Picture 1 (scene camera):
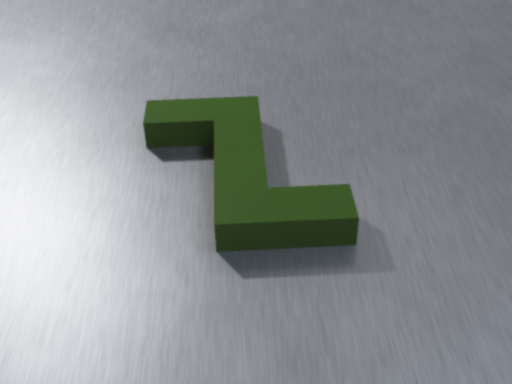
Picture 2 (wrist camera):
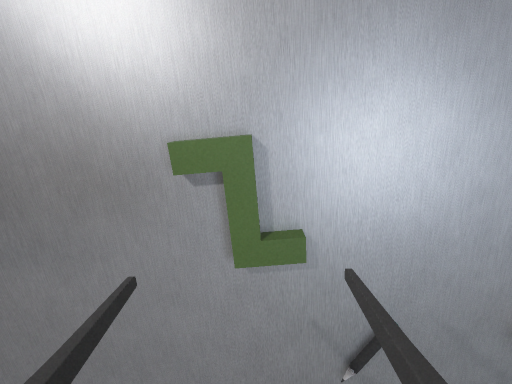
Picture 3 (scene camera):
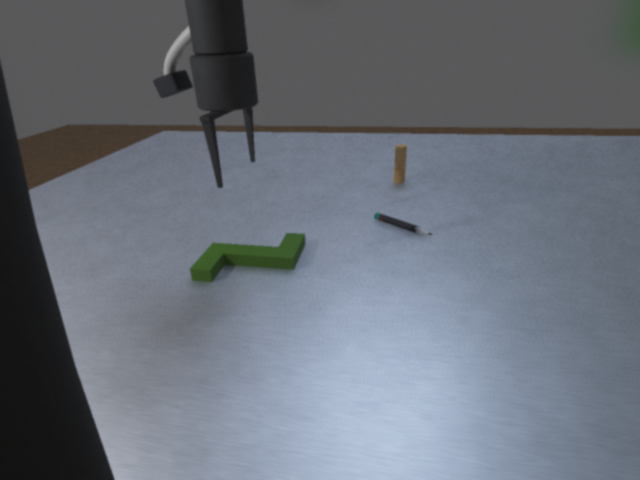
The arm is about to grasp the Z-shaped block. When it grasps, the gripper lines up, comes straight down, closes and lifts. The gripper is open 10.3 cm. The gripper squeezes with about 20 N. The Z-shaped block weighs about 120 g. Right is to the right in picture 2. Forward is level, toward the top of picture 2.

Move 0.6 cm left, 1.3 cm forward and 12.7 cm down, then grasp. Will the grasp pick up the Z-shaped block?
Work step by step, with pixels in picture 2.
Open fingertips: (189, 186) and (293, 182)
Their height above the table: 0.7 cm
Way in: clear.
The fingers overlap it by 1.2 cm from their tips.
Width at the pads: 2.9 cm
Once gripped, the pads press on it head-on.
Weight: about 120 g
Center of mass: (242, 204), 2.0 cm horizontally from the middle of where it's gripped
The pads can hold that.
Answer: Yes

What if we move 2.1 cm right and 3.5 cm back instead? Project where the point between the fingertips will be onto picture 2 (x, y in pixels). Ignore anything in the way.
(280, 332)

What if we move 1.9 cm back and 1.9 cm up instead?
(238, 340)

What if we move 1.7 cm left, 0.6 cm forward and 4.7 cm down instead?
(218, 225)

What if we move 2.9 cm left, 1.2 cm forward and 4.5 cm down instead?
(199, 218)

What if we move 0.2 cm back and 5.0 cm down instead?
(244, 233)

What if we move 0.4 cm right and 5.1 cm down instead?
(250, 231)

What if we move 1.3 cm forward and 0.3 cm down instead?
(240, 251)
